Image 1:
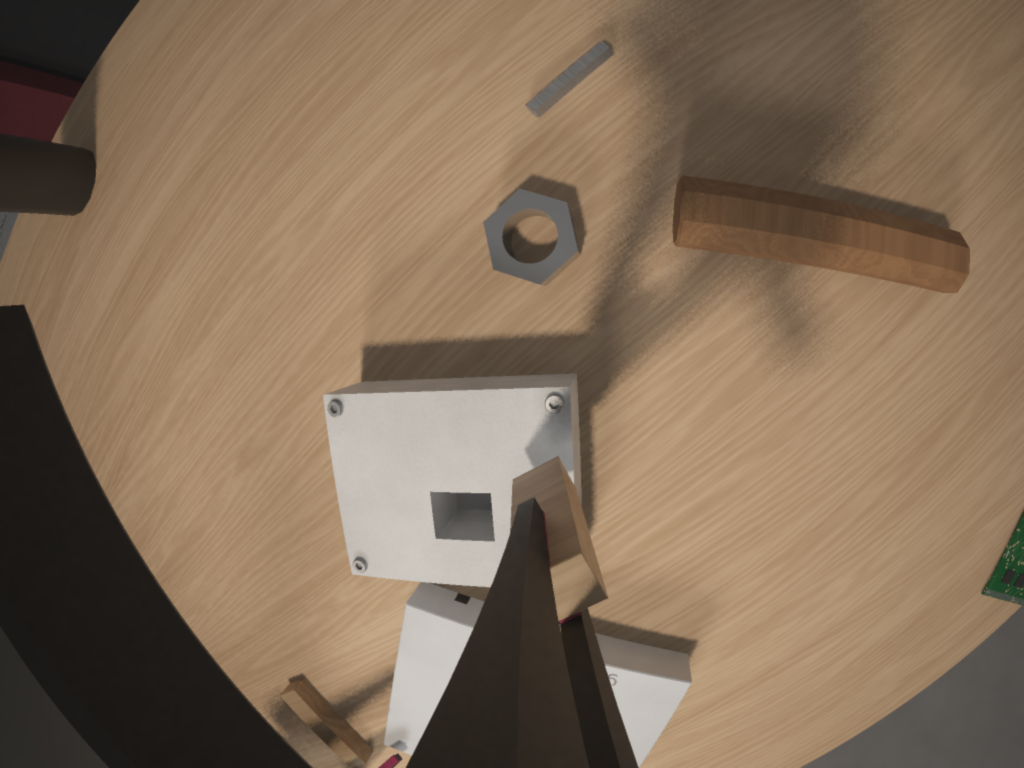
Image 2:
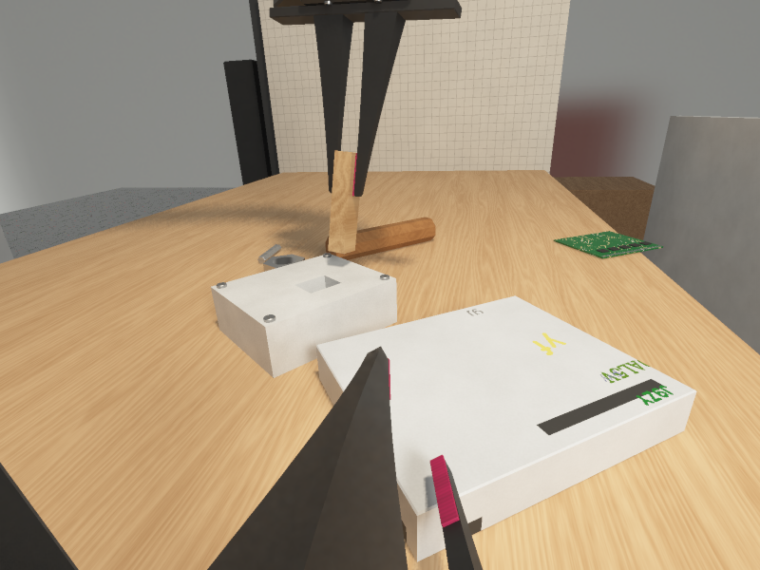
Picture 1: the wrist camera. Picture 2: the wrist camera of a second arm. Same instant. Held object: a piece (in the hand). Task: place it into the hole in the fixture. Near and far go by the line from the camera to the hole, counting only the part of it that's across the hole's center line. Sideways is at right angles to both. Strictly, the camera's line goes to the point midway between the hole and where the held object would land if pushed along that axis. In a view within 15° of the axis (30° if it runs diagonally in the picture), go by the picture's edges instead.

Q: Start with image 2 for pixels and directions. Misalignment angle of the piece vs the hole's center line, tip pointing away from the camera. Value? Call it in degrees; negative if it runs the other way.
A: -6
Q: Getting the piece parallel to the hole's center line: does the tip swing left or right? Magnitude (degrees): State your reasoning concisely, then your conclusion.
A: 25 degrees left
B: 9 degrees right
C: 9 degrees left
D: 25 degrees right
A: Tip at (341, 250)
50 mm back along its center line: (347, 180)
If it were straight, that would be at (336, 181)
The difference has a component of 10.9 px right
At about 1.45 px/mm, that's 10.9 / 1.45 = 7.5 mm
Its back end leans asin(7.5 / 50) = 9° that way, so its tip points left
So: B
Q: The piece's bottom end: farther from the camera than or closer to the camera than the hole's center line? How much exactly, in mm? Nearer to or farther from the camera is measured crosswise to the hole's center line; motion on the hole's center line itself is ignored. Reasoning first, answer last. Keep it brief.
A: Image 2: tip at (341, 250), hole at (317, 283)
Image 1: tip at (544, 483), hole at (462, 516)
Let g be the gap along the axis, d the offset away from image 2's camera, and s the offset to the right in image 2
s ≈ 18.3 mm
In image 2 it looks 22.3 mm out along the axis: 0.93 g + 0.37 d - 0.01 s = 22.3
In image 1 it looks -24.7 mm out along the axis: 0.49 g - 0.87 d - 0.06 s = -24.7
Solving: g = 10.9 mm, d = 33.3 mm
So: farther, 33.3 mm
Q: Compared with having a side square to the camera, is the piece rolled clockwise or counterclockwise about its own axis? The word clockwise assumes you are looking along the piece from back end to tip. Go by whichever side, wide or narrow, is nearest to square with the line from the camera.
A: clockwise
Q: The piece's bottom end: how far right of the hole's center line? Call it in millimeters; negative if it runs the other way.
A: 18.3
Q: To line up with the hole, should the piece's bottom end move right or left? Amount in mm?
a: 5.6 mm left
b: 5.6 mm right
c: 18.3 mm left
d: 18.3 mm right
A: c
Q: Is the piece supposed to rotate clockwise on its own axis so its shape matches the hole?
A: yes
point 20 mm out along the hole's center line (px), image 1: (445, 539)
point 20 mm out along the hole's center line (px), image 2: (315, 255)
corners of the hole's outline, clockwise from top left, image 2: (294, 284), (324, 275), (341, 282), (310, 293)
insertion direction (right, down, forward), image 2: [0.04, 0.92, 0.38]
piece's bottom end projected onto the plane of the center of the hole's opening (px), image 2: (342, 265)
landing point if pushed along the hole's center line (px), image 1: (548, 473)
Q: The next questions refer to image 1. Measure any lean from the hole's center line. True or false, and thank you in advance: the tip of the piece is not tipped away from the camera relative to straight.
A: False
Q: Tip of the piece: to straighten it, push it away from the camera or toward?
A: Toward
